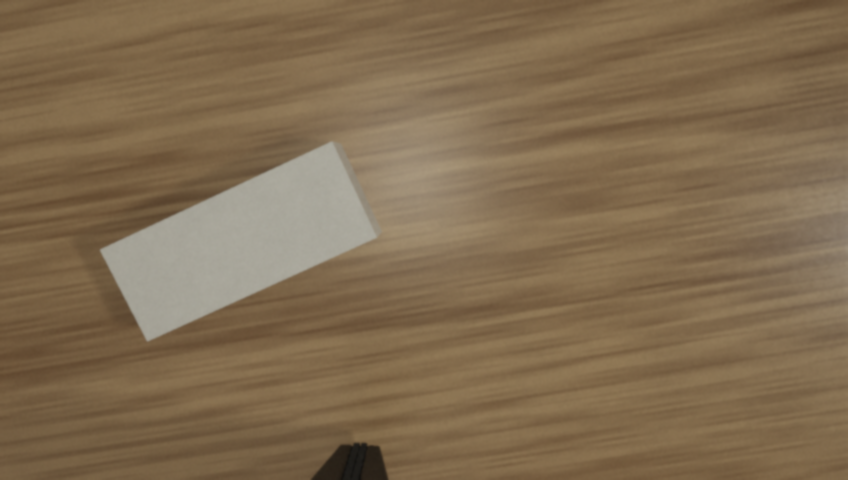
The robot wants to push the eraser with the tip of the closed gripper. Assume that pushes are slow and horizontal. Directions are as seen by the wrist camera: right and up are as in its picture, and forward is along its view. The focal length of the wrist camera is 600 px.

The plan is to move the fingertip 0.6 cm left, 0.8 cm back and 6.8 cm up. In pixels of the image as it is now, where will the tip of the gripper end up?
(329, 186)

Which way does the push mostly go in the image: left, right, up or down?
up

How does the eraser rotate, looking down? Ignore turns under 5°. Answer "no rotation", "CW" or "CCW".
CCW

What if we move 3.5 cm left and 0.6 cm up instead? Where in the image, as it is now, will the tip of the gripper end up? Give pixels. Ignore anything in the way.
(214, 445)

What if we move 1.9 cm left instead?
(281, 472)
